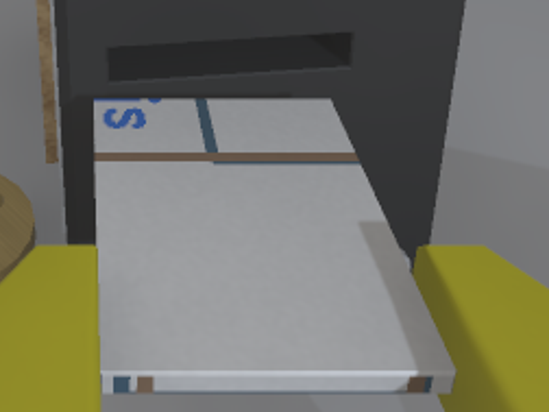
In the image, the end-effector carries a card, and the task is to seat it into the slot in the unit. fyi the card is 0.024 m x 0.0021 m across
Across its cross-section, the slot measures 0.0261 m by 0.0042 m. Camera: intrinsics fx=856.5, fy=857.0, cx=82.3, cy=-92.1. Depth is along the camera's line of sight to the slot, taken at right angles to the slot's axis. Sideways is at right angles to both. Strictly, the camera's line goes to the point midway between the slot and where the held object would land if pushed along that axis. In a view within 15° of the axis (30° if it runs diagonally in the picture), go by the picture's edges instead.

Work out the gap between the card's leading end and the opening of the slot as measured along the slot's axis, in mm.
4.9
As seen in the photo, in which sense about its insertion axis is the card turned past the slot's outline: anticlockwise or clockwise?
clockwise
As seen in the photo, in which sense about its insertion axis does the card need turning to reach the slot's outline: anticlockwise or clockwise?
anticlockwise
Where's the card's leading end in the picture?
(211, 106)
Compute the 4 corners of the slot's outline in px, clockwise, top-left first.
(108, 49), (352, 33), (349, 67), (109, 83)
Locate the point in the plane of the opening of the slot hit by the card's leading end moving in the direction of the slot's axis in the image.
(202, 79)
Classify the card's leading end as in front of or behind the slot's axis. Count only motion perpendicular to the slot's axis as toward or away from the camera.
Behind
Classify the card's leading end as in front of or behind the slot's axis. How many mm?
1.3 mm behind
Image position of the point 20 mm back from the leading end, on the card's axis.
(245, 252)
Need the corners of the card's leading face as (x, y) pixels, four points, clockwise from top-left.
(93, 97), (329, 97), (327, 114), (93, 114)
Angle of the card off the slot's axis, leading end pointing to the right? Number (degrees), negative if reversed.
3
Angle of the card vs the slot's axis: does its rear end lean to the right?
No
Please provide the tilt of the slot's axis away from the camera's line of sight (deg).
34
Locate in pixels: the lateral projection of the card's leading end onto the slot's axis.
(241, 84)
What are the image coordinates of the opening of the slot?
(230, 58)
